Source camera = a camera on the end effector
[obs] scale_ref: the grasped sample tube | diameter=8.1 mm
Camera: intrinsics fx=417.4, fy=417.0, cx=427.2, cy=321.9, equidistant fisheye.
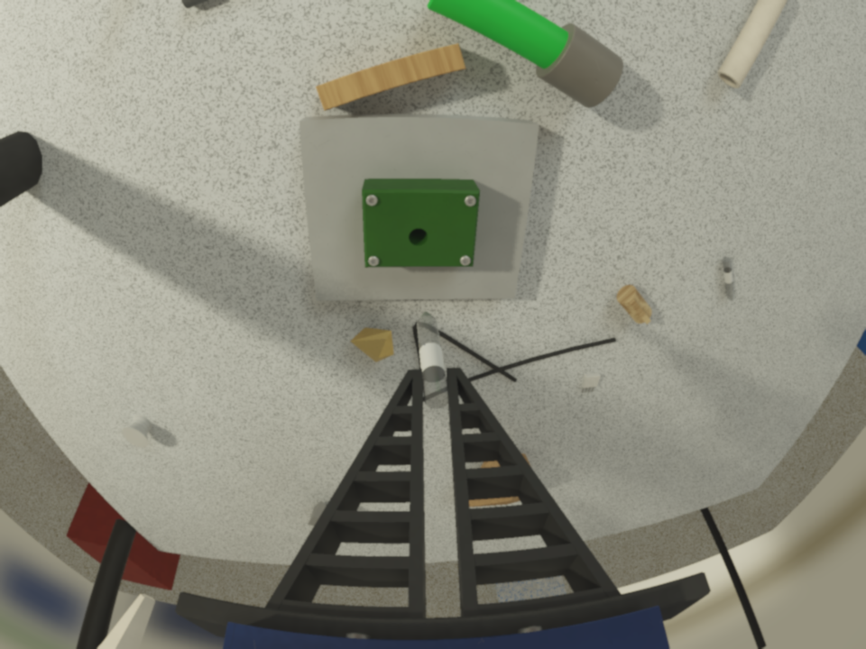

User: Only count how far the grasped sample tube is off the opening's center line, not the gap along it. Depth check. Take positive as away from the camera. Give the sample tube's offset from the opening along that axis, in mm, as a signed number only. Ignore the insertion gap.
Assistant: +1.0
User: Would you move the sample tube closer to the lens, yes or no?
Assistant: Yes
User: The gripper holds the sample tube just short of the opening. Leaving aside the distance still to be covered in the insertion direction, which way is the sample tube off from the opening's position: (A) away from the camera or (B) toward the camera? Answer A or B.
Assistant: A
